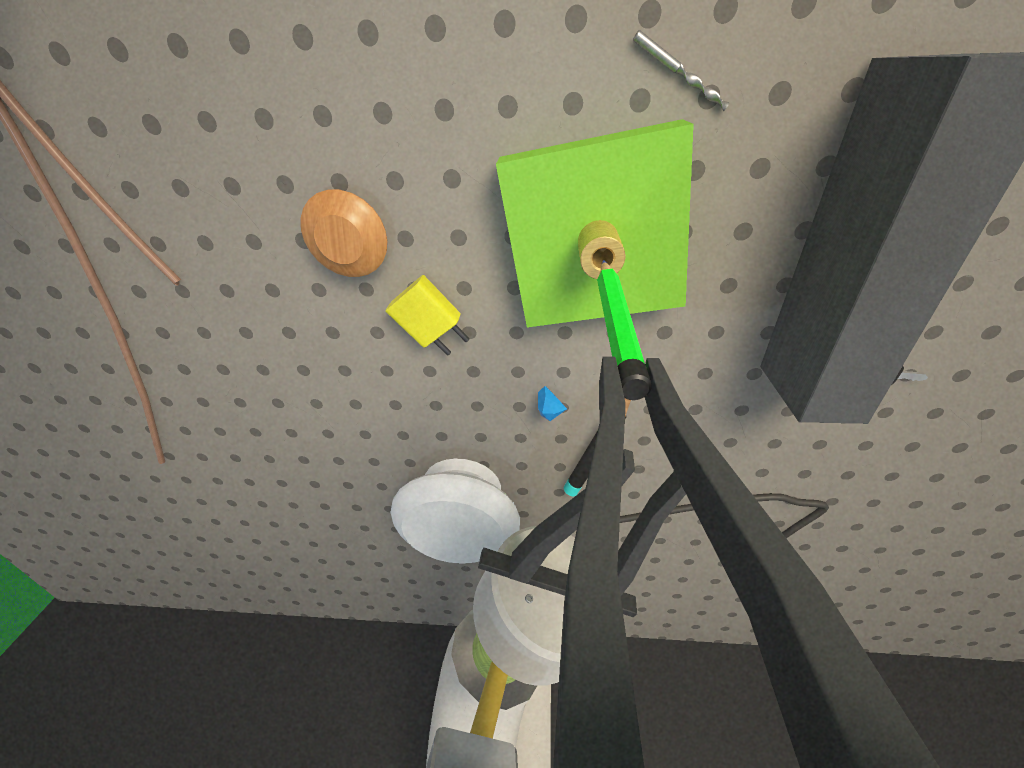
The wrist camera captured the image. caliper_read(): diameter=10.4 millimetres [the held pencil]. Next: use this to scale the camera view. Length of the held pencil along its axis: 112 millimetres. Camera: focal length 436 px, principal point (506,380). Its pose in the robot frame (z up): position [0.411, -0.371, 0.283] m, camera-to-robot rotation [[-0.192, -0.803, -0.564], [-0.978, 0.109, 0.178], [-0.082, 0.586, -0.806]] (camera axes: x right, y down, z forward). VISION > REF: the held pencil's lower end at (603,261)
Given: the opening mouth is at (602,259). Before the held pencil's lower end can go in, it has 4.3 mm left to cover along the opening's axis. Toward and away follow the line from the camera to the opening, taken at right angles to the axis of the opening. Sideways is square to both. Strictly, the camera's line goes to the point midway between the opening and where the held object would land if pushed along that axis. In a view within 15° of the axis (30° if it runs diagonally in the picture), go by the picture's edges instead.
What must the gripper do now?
It's lined up and straight, so guide it straight in.

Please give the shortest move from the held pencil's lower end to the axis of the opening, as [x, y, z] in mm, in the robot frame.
[-0.2, 0.0, 0.0]

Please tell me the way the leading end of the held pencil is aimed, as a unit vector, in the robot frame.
[0.00, -0.01, -1.00]

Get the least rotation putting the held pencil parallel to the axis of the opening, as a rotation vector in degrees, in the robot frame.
[0, 0, 0]

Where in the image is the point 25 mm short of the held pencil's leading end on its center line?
(608,280)

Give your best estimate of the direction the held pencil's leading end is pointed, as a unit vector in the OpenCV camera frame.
[0.09, -0.59, 0.80]

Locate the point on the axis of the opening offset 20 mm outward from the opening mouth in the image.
(606,273)

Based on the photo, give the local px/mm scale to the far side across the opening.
1.8

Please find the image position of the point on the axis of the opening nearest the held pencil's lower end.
(603,261)

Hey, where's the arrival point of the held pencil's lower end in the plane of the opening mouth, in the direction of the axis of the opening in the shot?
(602,258)
